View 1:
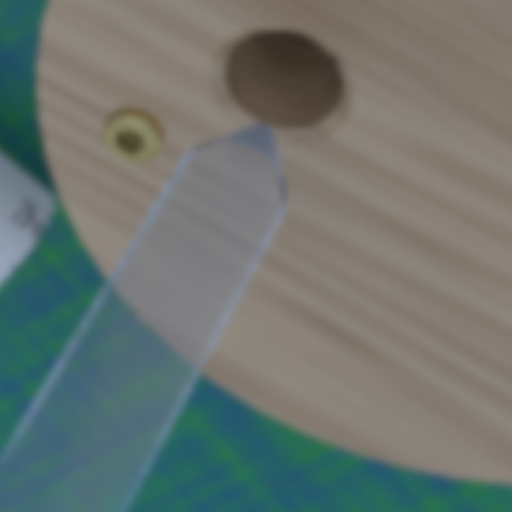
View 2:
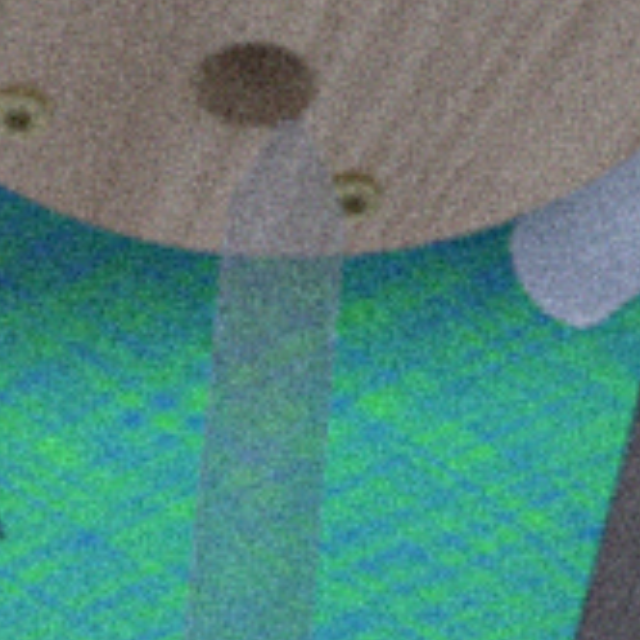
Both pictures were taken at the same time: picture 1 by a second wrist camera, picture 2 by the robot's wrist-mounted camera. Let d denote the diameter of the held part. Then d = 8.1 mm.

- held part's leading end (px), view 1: (262, 135)
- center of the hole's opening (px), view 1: (280, 86)
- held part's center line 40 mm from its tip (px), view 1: (63, 483)
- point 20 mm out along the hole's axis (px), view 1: (210, 262)
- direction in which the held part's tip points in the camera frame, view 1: [0.41, -0.56, 0.72]
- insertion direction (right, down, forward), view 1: [0.34, -0.64, 0.69]
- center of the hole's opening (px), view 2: (254, 96)
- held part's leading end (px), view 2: (293, 126)
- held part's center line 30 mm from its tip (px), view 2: (259, 508)
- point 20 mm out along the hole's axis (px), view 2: (251, 328)
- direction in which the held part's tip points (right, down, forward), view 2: [0.08, -0.92, 0.39]
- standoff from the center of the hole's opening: 0.24 cm
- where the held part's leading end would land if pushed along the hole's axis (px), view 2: (294, 100)
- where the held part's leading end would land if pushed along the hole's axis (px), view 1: (270, 115)

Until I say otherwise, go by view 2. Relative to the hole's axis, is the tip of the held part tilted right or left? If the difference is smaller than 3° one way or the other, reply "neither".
right

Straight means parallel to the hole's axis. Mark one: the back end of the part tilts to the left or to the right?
left

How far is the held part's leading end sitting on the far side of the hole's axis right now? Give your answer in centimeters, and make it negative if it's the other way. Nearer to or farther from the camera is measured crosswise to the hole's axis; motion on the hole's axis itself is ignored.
0.04

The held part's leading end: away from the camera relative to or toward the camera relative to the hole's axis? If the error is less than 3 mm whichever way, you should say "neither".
neither

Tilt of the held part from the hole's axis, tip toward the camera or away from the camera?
toward

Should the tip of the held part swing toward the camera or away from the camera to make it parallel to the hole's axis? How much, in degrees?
away, 4°

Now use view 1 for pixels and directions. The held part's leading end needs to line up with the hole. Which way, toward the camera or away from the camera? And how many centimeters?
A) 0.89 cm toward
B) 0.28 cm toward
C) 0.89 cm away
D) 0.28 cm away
B

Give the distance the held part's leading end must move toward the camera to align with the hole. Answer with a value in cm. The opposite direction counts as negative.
0.28
